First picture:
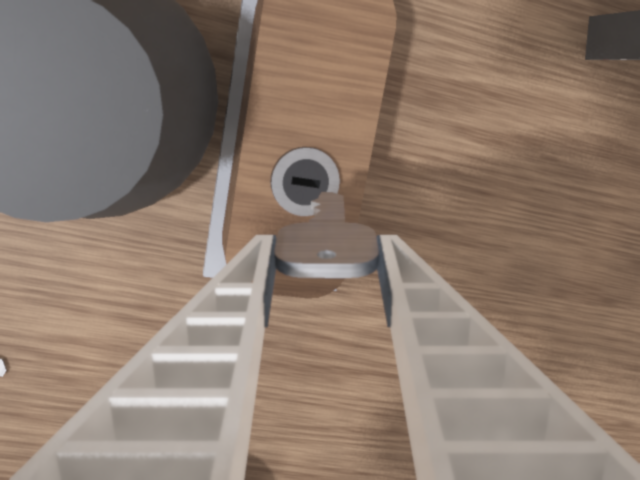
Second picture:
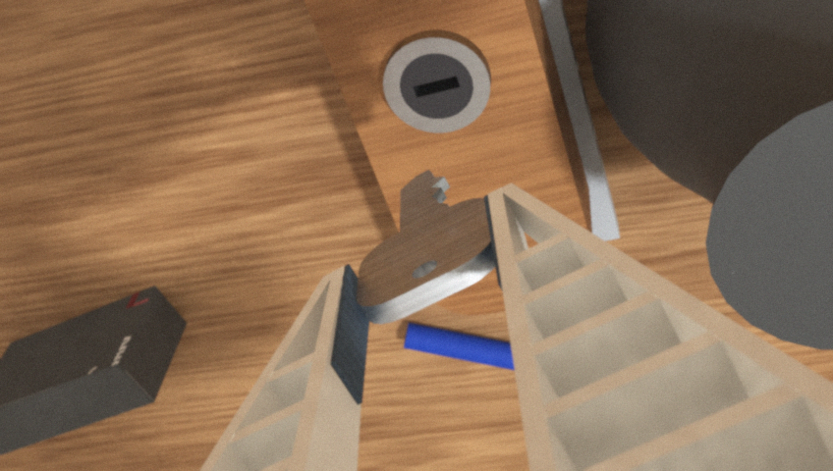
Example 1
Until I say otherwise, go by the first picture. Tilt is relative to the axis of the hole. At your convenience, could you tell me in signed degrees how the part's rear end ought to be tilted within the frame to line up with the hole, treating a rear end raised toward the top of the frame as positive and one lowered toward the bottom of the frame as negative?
+9°
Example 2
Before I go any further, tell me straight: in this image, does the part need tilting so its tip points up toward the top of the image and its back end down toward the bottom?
No
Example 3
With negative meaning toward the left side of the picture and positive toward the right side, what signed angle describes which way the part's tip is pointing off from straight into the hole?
+12°
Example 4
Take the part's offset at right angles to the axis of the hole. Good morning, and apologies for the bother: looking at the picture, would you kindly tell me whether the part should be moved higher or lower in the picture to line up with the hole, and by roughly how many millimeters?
Lower, by 1.6 mm
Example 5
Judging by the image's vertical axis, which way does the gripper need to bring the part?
Down
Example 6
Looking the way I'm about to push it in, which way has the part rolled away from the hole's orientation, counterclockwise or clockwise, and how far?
Counterclockwise, 11°.
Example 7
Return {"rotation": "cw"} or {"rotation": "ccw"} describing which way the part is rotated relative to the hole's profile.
{"rotation": "ccw"}
